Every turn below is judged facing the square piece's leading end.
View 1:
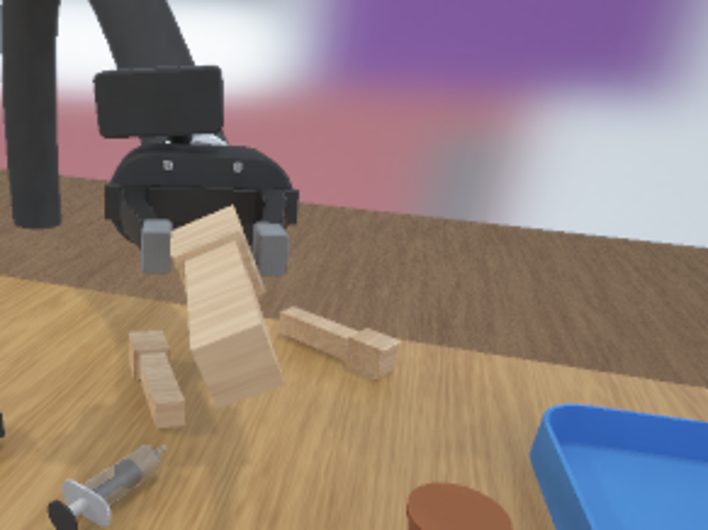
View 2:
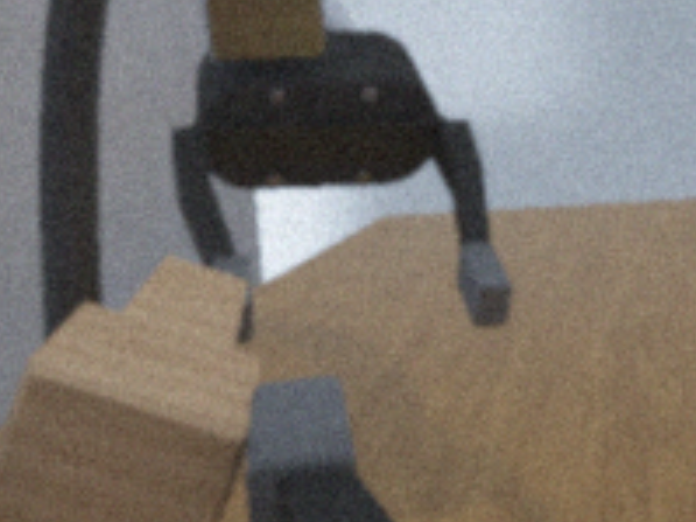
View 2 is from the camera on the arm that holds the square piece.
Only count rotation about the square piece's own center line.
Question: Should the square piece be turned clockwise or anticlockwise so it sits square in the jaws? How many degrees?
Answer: Clockwise, 24 deg
